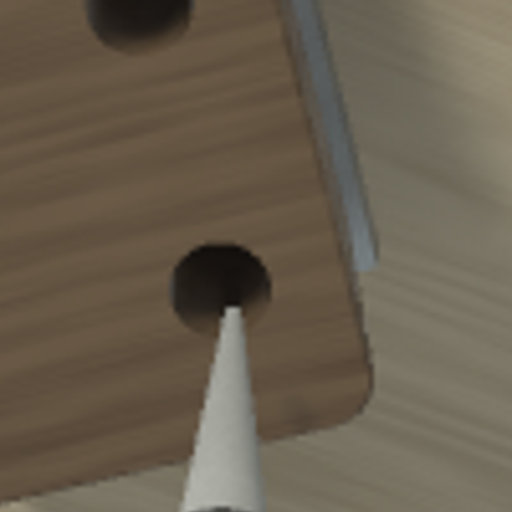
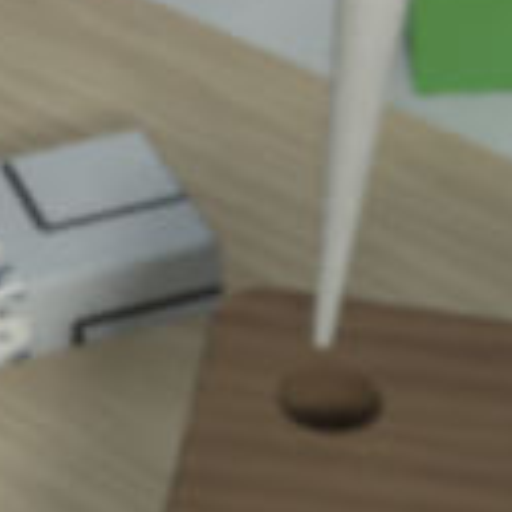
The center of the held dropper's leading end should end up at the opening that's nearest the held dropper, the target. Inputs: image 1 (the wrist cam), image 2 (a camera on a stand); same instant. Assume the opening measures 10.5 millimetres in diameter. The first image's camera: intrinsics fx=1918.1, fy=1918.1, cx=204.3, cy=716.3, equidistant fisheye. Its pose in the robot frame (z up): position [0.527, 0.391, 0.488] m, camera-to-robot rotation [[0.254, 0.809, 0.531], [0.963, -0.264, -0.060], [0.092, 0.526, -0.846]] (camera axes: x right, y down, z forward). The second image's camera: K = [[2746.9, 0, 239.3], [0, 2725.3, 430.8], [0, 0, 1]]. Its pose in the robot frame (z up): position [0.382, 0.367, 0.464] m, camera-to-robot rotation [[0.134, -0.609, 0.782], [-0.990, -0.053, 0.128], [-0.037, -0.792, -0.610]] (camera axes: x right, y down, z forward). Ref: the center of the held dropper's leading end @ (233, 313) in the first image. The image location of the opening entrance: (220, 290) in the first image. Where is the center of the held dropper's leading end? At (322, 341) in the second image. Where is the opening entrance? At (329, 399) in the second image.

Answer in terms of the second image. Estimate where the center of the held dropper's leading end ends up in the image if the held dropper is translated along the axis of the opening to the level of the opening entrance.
(315, 396)
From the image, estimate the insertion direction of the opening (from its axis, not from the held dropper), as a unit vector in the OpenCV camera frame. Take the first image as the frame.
[0.01, -0.55, 0.83]
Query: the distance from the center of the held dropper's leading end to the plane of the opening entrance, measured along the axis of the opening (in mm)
7 mm
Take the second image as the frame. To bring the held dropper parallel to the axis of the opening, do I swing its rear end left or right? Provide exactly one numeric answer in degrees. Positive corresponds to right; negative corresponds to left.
-1
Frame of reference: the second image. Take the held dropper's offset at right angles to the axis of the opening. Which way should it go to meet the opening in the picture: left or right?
Right
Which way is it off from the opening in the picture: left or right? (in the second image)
Left
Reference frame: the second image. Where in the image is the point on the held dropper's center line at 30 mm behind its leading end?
(360, 71)
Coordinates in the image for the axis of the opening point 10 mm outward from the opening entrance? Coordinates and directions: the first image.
(219, 326)
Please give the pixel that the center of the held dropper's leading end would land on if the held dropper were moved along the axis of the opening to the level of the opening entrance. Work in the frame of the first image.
(233, 289)
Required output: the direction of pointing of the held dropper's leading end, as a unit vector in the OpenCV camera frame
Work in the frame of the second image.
[-0.10, 0.79, 0.60]
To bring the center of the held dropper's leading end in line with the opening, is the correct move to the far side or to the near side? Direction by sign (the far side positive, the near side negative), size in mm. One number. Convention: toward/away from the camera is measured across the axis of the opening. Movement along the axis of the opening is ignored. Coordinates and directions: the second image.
0
